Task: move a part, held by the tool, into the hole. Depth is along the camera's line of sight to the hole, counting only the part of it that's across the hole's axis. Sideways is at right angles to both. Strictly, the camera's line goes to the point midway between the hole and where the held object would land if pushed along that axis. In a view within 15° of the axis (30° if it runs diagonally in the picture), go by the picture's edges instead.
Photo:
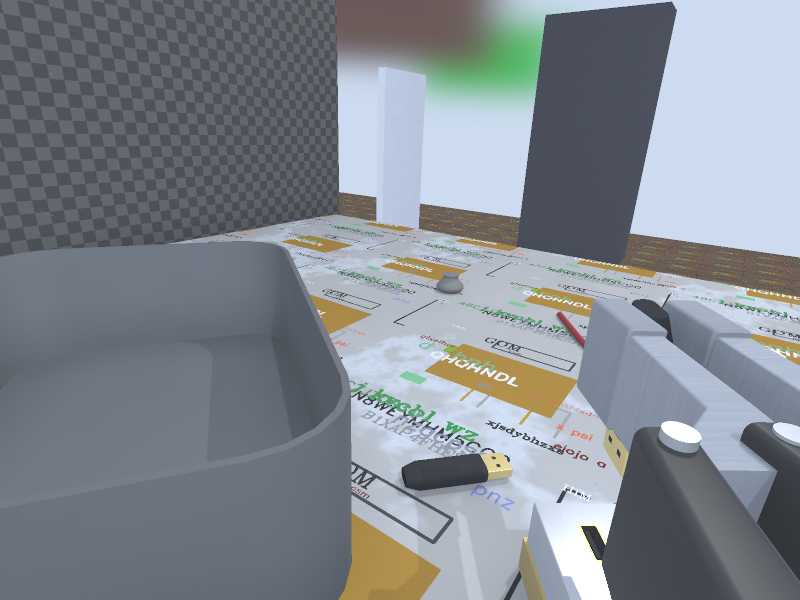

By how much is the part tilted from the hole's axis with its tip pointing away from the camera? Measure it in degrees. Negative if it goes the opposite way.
9
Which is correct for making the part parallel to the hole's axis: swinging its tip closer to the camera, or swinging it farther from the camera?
Closer
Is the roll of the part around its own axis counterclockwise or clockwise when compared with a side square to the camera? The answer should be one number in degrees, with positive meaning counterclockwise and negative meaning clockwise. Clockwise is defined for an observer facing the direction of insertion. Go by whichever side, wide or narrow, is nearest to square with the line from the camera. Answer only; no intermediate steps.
32
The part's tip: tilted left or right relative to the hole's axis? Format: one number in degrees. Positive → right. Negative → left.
2
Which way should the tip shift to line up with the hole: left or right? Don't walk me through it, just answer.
Left
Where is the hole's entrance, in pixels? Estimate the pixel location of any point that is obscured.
(596, 542)
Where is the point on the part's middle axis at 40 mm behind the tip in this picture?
(643, 340)
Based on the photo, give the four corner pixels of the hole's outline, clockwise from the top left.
(580, 525), (595, 526), (613, 560), (596, 560)
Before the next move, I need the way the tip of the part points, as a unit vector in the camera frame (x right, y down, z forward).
[0.07, 0.89, 0.45]
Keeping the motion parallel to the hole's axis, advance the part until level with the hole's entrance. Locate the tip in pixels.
(599, 543)
